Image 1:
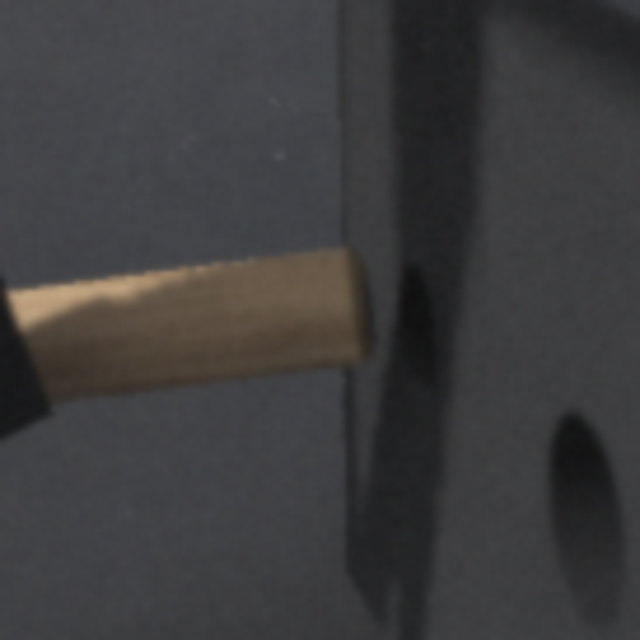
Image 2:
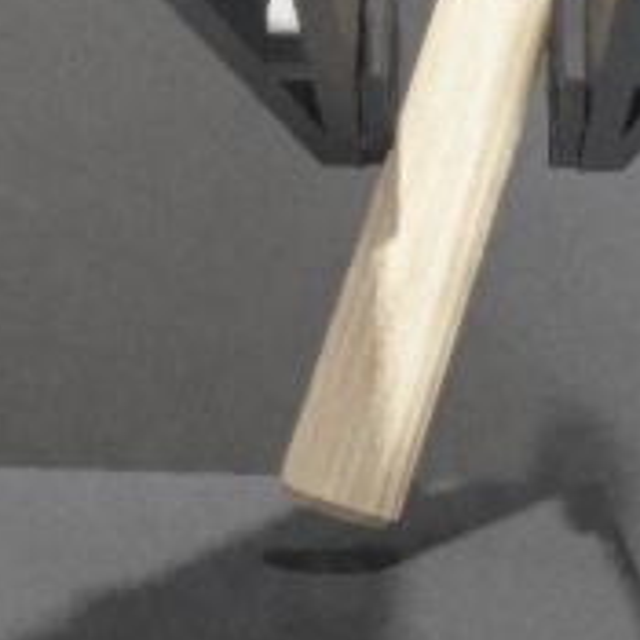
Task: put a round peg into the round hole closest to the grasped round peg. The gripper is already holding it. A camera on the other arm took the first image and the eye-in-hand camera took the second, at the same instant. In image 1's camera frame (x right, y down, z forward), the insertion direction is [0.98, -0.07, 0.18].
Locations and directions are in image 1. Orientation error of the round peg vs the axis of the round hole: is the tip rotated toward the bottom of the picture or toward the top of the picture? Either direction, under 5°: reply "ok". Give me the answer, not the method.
ok
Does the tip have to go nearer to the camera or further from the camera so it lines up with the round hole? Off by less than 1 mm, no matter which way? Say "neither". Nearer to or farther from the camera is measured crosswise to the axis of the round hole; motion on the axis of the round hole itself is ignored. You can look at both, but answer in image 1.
neither
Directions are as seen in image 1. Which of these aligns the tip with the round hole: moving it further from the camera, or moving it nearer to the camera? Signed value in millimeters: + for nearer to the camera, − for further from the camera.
-0.6
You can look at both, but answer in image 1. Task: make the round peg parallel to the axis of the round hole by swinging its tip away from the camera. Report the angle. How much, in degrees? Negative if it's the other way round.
19
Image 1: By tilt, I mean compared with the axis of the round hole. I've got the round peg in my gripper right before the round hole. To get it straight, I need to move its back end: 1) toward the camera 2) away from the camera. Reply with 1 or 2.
1
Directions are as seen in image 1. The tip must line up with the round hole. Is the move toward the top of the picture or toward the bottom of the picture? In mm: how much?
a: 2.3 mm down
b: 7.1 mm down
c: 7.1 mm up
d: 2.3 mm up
a
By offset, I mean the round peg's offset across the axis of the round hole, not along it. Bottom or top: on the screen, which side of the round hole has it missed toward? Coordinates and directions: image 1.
top
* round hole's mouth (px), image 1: x=415, y=329
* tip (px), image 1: x=368, y=303
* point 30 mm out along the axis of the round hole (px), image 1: x=24, y=367
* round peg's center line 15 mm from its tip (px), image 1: x=174, y=329
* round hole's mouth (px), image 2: x=333, y=556
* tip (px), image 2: x=334, y=511
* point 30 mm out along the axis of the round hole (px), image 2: x=342, y=142
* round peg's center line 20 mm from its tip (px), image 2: x=421, y=244
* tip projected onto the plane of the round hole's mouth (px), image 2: x=333, y=564
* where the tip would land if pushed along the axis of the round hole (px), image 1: x=414, y=299
